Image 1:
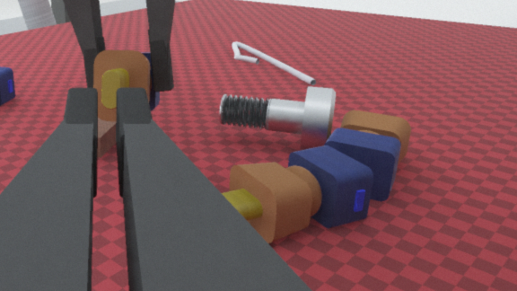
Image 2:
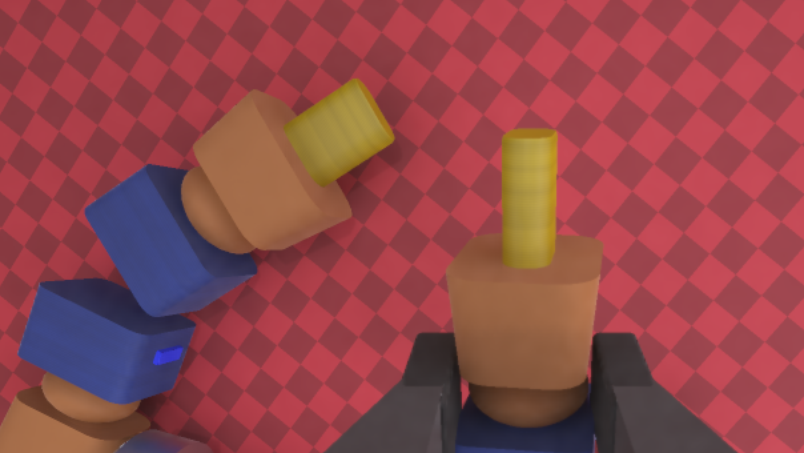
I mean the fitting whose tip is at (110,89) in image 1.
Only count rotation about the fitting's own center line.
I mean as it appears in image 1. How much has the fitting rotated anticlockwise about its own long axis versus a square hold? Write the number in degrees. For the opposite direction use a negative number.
-8
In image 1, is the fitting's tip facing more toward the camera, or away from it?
Toward
